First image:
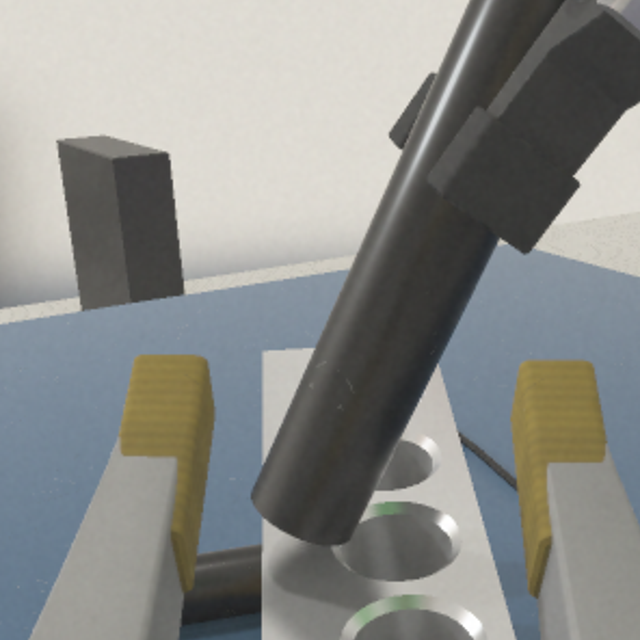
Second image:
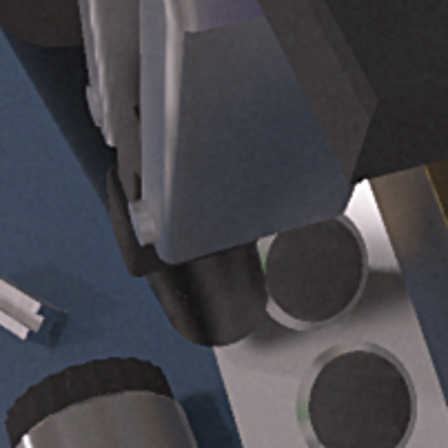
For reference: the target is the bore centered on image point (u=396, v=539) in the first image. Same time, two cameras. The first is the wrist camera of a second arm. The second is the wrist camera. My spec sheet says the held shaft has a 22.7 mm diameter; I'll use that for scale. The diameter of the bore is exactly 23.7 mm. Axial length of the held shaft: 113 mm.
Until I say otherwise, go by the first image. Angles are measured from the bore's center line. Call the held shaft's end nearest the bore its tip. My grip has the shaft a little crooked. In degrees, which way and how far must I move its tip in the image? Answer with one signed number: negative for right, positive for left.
-26°
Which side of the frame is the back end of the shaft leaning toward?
Right
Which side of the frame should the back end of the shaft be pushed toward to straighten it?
Left
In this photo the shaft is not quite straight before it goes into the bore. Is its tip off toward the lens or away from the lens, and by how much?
Toward the lens, 8°
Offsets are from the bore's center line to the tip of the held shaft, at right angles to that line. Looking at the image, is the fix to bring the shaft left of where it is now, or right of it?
The fix is to bring it right.
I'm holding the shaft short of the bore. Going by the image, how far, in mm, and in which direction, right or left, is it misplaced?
19.3 mm, left
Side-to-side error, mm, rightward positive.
-19.3 mm
